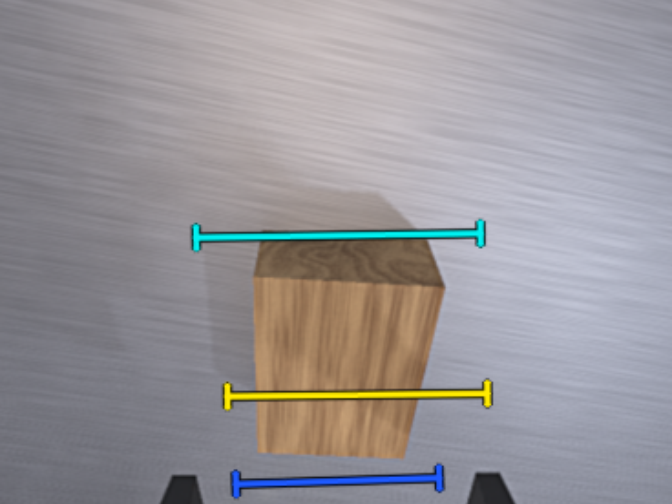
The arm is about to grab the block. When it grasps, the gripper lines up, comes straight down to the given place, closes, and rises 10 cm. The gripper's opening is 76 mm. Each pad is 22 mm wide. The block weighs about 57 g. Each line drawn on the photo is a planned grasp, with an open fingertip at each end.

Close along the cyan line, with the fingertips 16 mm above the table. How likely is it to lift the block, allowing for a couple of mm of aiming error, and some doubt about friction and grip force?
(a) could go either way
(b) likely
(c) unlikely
b
